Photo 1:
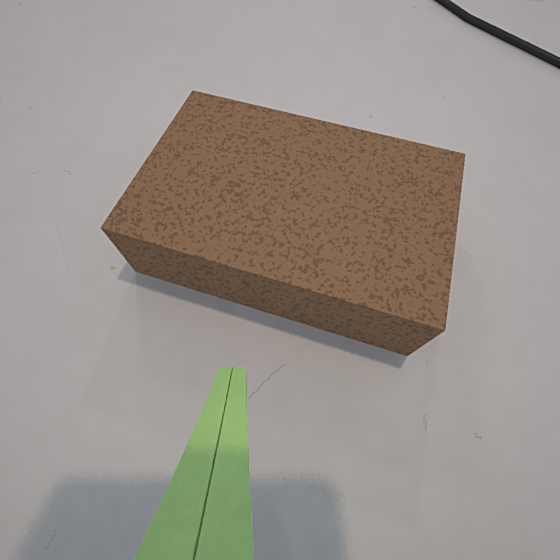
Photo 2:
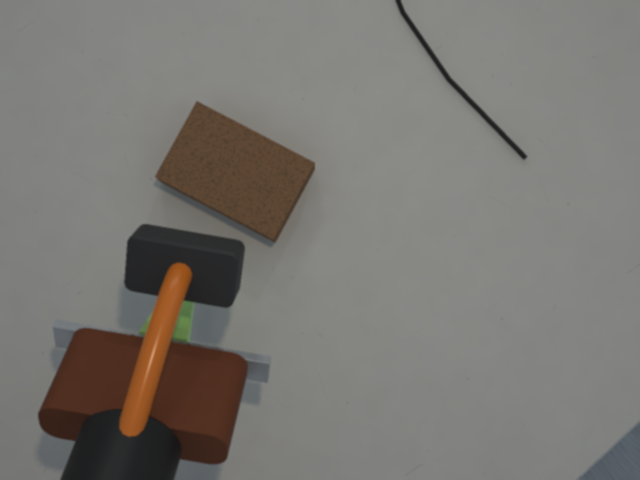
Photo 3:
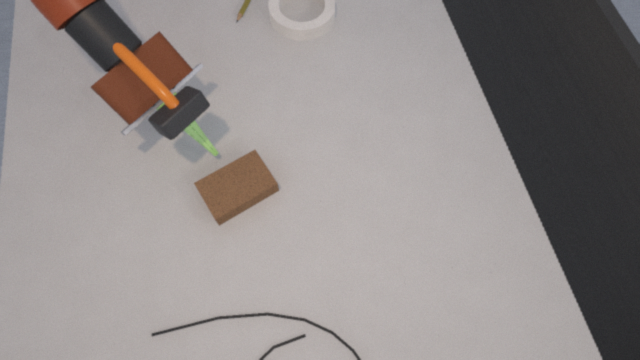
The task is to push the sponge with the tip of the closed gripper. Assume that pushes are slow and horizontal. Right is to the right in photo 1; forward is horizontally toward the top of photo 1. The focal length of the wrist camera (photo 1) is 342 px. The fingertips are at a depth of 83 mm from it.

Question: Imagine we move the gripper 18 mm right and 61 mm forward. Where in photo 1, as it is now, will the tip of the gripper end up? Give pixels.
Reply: [299, 183]

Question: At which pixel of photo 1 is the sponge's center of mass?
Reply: [293, 215]

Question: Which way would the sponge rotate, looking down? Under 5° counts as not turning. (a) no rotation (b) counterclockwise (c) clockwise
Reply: a

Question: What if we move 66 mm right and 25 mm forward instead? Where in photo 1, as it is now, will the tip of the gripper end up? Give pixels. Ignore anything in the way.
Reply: [476, 286]

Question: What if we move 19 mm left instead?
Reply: [155, 376]

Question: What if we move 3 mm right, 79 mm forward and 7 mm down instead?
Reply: [255, 156]
